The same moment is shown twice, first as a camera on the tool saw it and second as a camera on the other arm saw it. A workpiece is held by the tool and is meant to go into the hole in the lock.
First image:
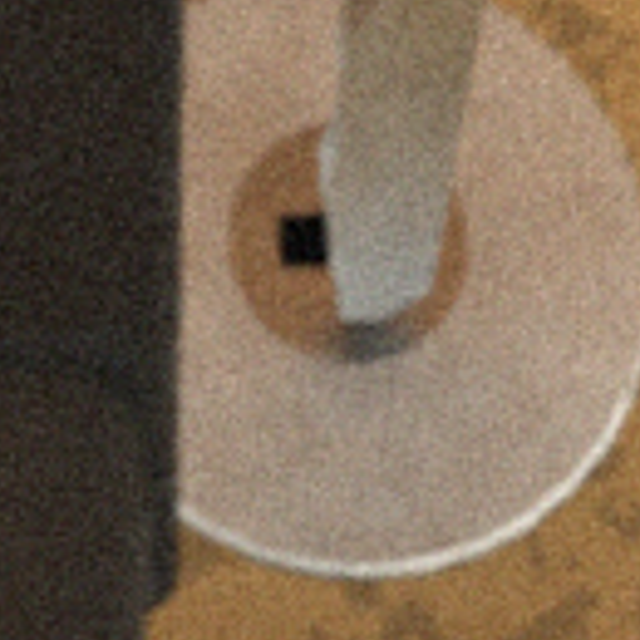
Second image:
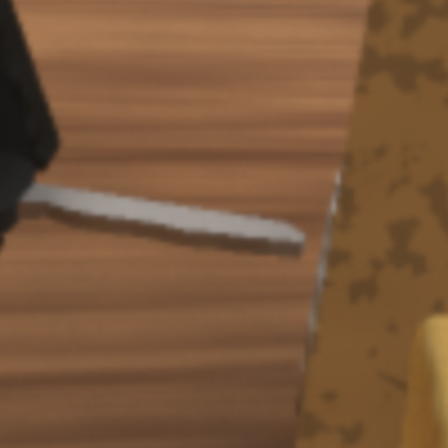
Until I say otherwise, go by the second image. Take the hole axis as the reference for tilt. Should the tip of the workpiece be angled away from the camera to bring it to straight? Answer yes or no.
yes
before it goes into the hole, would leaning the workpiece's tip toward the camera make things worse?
yes
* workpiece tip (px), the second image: x=302, y=246
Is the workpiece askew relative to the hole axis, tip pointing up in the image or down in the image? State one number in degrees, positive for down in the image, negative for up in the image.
-2
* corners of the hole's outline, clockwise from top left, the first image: x=277, y=214, x=414, y=210, x=419, y=265, x=279, y=268
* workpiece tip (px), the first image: x=358, y=297
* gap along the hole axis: 3.0 mm
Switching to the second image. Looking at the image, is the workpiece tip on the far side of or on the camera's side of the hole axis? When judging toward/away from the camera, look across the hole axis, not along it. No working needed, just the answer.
camera's side
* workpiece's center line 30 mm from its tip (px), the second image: x=56, y=207
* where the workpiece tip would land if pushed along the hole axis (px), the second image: x=327, y=251
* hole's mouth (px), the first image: x=347, y=239
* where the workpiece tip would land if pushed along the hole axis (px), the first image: x=358, y=318
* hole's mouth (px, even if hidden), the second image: x=321, y=282
